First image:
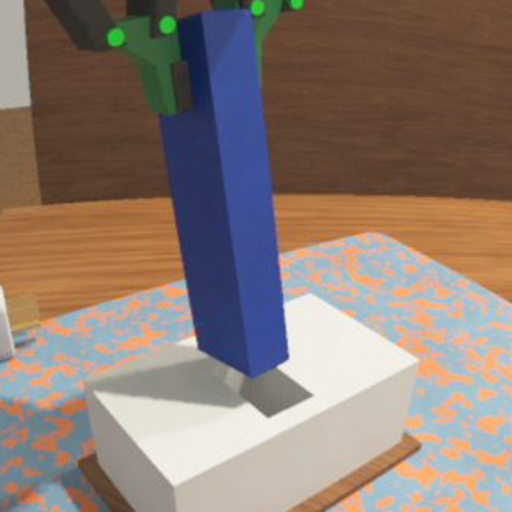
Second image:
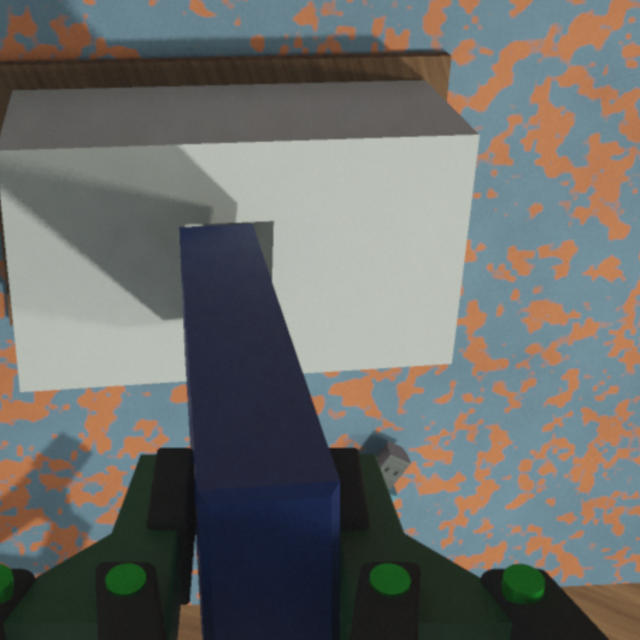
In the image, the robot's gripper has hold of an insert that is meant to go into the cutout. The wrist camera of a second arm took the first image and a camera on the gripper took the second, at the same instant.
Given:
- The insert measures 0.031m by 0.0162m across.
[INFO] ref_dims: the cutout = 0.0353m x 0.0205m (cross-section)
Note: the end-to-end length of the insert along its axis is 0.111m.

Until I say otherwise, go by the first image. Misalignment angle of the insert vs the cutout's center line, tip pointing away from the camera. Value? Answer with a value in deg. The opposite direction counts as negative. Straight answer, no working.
-6
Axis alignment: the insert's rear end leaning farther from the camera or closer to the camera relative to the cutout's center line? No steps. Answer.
Farther
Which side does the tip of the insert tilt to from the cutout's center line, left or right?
Right
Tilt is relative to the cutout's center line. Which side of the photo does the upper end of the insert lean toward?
The left.
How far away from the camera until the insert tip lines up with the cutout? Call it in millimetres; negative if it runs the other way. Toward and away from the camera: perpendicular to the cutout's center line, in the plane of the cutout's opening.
-1.8
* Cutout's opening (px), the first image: (259, 381)
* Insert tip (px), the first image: (242, 357)
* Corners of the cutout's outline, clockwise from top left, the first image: (206, 366), (252, 348), (315, 395), (267, 419)
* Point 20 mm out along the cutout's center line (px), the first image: (261, 332)
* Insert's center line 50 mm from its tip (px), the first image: (222, 215)
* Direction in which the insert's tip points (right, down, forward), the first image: [0.11, 0.87, 0.49]
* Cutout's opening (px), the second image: (229, 290)
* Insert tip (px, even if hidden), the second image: (217, 289)
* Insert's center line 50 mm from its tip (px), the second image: (234, 384)
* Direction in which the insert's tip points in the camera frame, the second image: [-0.10, -0.25, 0.96]
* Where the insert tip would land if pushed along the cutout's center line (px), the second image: (214, 271)
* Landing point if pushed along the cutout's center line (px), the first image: (242, 377)
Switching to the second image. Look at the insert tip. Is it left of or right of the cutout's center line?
Left
